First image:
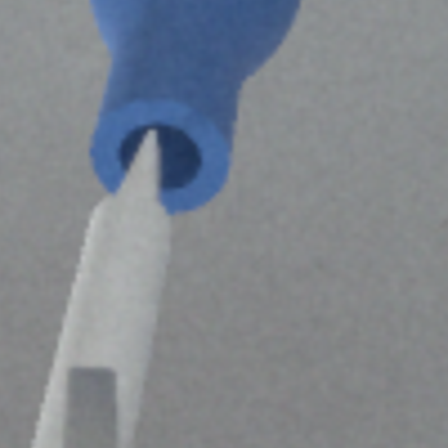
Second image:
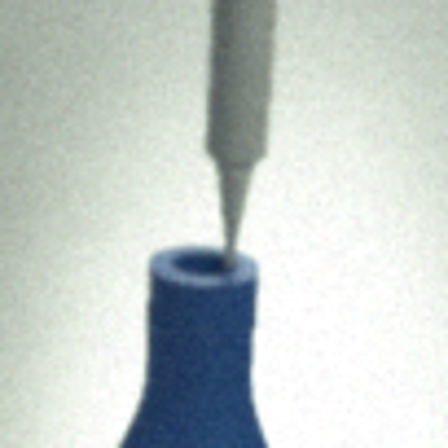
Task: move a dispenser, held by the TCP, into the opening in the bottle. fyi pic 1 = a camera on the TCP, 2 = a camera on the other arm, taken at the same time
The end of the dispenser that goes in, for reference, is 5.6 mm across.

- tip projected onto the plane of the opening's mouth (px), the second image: (229, 267)
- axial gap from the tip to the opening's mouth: 0.2 mm
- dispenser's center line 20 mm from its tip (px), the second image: (237, 126)
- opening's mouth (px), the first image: (159, 157)
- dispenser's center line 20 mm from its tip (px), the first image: (126, 249)
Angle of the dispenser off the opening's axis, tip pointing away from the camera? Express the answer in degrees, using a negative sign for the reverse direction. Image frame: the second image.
-1
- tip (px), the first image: (152, 133)
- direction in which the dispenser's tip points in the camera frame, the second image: [-0.07, 0.91, 0.42]
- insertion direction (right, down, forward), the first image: [0.12, -0.46, 0.88]
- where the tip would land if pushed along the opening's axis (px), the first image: (152, 132)
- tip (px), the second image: (229, 266)
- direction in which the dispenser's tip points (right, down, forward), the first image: [0.13, -0.46, 0.88]
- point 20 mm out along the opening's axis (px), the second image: (211, 124)
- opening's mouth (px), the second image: (204, 264)
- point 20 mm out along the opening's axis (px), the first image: (136, 275)
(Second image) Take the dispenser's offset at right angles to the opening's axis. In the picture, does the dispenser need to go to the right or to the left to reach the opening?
It needs to go to the left.
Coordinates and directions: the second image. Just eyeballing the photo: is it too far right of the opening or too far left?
It's too far right.
